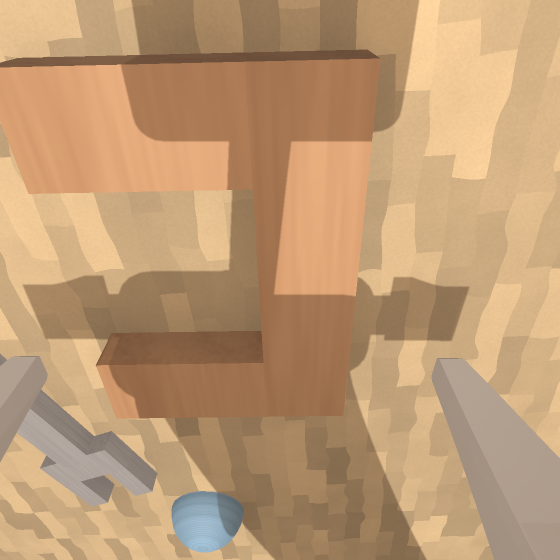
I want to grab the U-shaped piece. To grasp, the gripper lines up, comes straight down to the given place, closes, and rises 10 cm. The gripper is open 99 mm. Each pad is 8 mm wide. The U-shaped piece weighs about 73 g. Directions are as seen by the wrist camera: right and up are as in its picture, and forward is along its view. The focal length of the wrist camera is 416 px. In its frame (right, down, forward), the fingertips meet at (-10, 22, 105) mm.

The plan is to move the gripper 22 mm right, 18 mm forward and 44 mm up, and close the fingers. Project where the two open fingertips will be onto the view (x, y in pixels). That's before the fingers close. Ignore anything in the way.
(153, 203) and (485, 205)

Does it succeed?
Yes

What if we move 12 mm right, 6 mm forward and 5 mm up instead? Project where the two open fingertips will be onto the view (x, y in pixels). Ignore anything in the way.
(102, 340) and (471, 341)

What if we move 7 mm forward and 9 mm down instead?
(58, 392) and (424, 394)

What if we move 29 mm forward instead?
(94, 347) and (401, 348)

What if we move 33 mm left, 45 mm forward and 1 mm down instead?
(23, 341) and (297, 342)

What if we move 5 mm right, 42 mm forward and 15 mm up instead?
(125, 299) and (404, 301)

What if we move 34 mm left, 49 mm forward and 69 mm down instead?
(27, 522) and (293, 523)

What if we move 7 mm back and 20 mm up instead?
(27, 287) and (444, 289)
